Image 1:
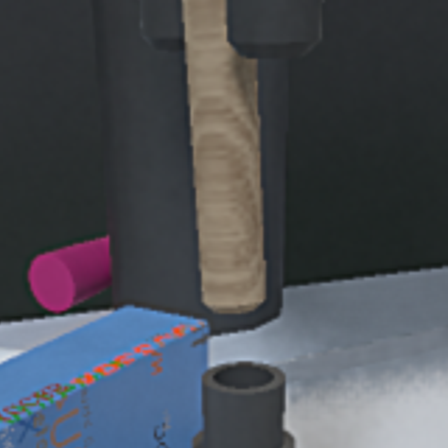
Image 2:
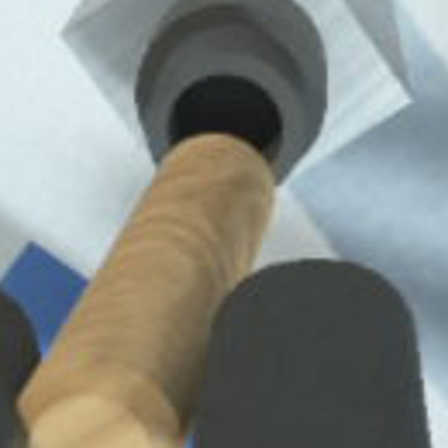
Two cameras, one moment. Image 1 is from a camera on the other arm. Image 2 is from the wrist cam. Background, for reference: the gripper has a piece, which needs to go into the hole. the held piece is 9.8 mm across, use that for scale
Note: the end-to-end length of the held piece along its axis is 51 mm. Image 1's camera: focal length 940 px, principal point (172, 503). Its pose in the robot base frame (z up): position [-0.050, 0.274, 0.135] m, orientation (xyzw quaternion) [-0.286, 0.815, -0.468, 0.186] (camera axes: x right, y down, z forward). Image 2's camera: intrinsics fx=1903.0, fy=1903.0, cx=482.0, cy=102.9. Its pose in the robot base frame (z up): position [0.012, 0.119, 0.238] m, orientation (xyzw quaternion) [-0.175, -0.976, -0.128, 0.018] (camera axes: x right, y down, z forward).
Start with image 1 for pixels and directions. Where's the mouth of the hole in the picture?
(243, 376)
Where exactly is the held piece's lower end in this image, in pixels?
(234, 308)
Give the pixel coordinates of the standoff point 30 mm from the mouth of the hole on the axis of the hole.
(243, 189)
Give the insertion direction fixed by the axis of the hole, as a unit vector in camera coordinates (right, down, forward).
[0.04, 0.87, 0.49]
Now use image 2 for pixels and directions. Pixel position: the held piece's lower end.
(217, 187)
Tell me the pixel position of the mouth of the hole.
(225, 130)
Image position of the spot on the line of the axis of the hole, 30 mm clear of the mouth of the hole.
(204, 236)
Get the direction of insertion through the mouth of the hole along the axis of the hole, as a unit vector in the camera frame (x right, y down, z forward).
[-0.08, -0.24, 0.97]
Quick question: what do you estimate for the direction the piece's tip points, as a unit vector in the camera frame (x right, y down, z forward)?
[0.01, -0.25, 0.97]
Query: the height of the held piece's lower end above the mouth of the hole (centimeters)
1.2 cm
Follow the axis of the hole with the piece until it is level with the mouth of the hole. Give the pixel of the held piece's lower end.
(225, 148)
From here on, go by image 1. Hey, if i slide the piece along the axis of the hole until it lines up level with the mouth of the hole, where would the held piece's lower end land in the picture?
(234, 378)
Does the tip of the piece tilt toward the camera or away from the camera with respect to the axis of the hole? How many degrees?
toward, 4°
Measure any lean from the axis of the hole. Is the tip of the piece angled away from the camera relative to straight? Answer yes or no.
no
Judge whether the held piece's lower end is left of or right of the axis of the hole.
left
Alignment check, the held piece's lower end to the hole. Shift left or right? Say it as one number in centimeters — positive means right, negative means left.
0.1
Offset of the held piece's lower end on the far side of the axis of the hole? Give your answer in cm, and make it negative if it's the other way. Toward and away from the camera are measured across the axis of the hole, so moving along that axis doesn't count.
-0.1
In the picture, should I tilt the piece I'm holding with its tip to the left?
Yes
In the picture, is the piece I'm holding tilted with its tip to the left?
No
